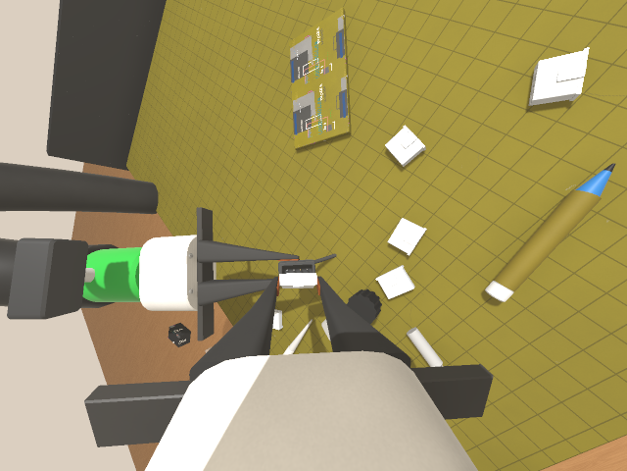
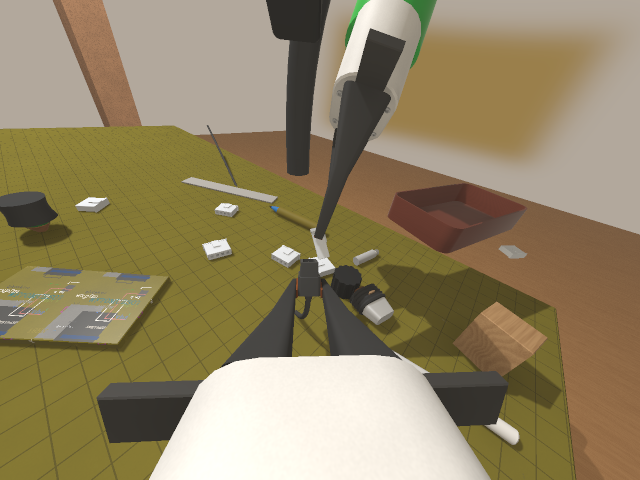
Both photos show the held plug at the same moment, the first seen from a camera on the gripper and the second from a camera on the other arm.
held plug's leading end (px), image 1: (298, 283)
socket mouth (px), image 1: (297, 270)
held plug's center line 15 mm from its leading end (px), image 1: (298, 280)
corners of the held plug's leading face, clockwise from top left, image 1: (282, 278), (313, 278), (313, 288), (282, 288)
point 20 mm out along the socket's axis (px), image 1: (297, 271)
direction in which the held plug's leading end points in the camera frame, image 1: [-0.07, 0.34, 0.94]
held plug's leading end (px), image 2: (323, 257)
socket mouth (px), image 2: (308, 260)
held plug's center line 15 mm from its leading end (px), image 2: (318, 238)
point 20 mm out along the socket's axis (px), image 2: (309, 235)
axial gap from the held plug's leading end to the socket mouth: 3 mm
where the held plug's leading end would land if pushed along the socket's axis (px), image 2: (323, 260)
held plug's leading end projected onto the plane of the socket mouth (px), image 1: (297, 282)

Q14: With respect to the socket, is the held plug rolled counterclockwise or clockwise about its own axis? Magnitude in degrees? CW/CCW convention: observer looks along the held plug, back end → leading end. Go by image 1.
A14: 2.4 deg clockwise

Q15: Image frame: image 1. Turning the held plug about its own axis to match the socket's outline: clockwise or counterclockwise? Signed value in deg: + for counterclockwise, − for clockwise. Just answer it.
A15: +2.4

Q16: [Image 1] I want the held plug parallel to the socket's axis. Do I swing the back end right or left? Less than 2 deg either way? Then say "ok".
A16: ok

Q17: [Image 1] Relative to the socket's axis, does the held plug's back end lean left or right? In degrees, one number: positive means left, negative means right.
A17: +0.5

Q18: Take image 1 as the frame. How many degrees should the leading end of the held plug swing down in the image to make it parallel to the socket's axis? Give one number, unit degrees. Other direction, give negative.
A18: -15.5

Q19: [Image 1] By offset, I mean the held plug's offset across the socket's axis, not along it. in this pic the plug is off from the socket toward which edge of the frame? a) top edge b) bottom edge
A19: b

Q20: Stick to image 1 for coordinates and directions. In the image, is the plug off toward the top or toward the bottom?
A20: Bottom
